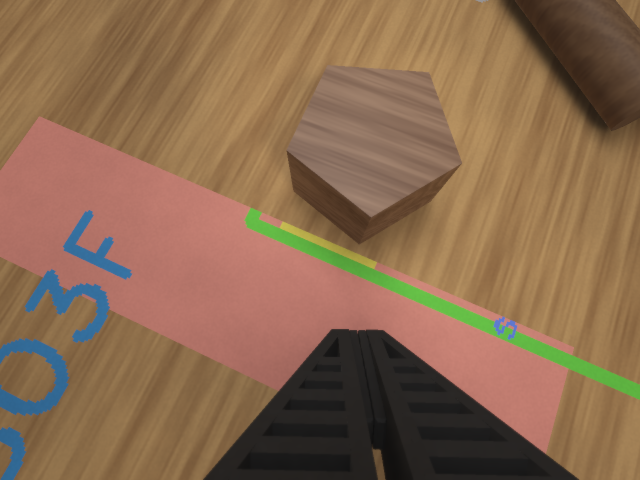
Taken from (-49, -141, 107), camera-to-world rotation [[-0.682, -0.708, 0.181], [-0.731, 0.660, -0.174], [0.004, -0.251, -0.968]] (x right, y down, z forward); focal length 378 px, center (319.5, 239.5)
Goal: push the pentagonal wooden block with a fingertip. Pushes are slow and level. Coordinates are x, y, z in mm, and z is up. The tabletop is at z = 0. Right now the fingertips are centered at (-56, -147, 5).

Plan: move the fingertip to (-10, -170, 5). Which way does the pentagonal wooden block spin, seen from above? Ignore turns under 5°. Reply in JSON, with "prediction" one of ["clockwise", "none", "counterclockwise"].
{"prediction": "clockwise"}

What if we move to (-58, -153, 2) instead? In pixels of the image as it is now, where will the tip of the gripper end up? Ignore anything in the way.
(376, 331)
